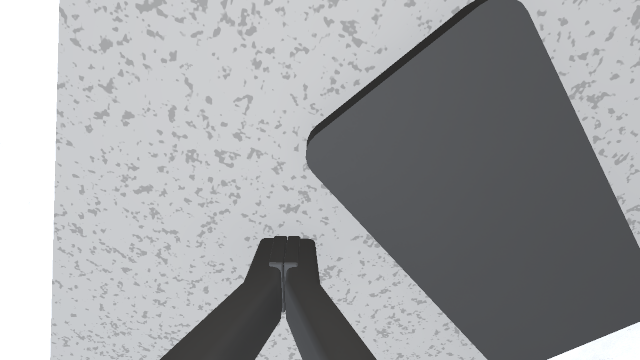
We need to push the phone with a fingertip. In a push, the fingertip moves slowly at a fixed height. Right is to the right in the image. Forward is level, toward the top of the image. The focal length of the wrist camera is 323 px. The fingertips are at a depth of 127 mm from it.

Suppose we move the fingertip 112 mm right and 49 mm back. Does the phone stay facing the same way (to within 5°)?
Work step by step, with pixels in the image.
The push goes from (288, 259) to (535, 341).
In the image, it goes mostly right.
The center of mass is at (500, 234).
The push's line passes below the center of mass.
Pushing right, below the center of mass, turns it counterclockwise.
Answer: No.

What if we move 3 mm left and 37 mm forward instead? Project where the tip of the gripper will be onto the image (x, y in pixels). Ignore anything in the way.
(273, 176)
